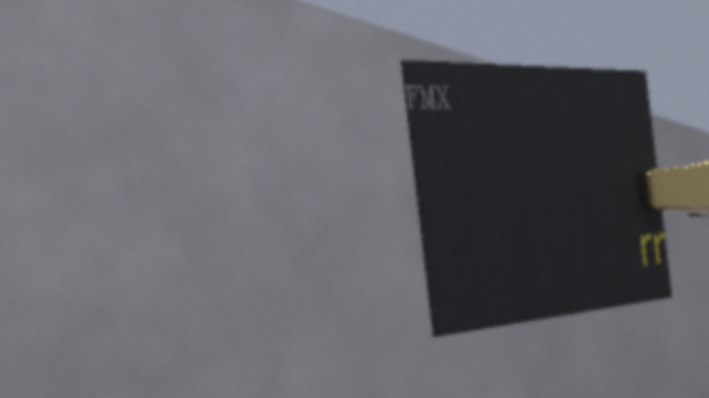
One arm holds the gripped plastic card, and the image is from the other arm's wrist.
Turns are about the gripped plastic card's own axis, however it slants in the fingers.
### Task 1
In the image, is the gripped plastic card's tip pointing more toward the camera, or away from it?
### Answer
toward
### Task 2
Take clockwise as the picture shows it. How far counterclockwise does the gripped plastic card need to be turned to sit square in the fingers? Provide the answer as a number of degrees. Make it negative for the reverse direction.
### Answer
0.0
